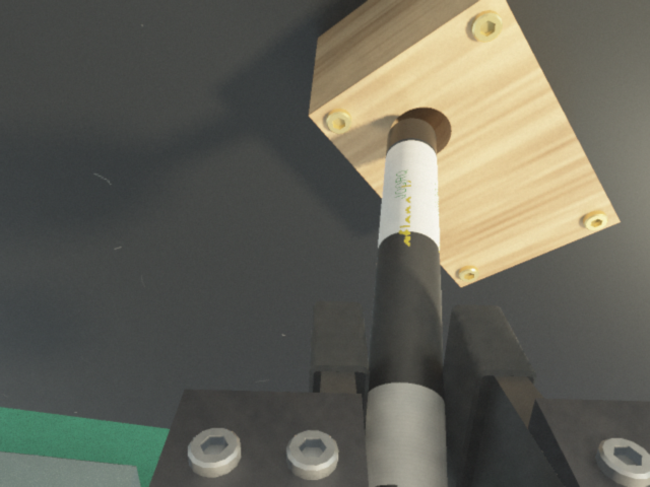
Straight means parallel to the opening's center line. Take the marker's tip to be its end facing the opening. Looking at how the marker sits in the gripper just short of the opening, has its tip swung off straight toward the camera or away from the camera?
Its tip has swung 2° away from the camera.
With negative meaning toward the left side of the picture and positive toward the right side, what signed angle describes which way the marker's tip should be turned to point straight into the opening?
-5°
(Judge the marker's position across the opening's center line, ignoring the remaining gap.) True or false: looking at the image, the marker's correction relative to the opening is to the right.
True
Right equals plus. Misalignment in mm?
-2 mm
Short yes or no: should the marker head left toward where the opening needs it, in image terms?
No
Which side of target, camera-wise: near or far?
Near.
